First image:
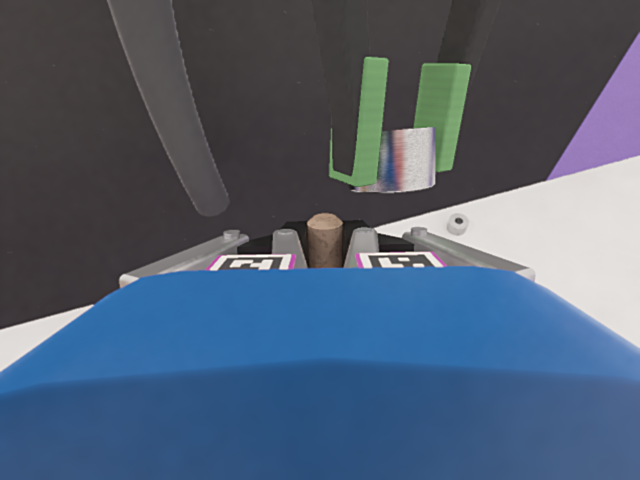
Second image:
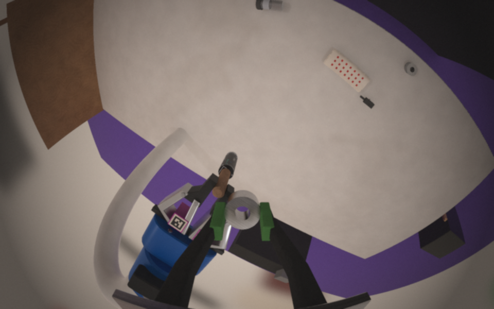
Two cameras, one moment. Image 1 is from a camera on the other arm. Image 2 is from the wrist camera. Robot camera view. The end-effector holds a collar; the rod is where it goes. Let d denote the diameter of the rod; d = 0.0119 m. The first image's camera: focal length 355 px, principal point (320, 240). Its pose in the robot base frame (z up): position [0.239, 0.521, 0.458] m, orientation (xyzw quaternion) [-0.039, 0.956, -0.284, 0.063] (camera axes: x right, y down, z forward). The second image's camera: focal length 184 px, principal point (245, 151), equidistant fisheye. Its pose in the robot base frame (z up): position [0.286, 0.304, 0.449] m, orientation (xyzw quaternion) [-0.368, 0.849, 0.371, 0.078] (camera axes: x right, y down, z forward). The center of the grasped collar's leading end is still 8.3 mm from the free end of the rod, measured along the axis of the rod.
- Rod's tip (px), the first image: (324, 217)
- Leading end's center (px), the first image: (390, 185)
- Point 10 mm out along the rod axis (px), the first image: (324, 188)
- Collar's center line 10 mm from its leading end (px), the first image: (390, 156)
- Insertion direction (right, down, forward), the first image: [0.02, 0.92, 0.40]
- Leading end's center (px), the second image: (242, 205)
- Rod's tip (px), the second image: (217, 193)
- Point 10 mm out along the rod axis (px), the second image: (216, 198)
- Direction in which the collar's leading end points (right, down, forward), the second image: [0.00, -0.09, 1.00]
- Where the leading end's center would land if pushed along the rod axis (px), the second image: (243, 200)
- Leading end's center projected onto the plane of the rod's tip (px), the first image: (389, 208)
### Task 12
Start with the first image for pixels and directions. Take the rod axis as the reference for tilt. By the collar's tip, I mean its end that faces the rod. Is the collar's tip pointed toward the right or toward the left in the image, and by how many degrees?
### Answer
Toward the right, 4°
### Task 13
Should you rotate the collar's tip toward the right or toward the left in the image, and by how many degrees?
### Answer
Toward the left, 4°
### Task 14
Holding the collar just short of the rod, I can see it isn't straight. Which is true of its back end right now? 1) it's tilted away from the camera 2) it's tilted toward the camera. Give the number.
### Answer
1
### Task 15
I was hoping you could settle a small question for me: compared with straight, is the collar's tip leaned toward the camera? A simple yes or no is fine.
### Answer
Yes
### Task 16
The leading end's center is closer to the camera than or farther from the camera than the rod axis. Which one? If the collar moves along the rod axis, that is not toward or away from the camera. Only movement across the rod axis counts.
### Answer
Farther
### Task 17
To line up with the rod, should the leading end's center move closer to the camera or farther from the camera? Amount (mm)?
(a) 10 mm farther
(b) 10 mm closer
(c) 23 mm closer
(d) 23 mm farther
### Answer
b
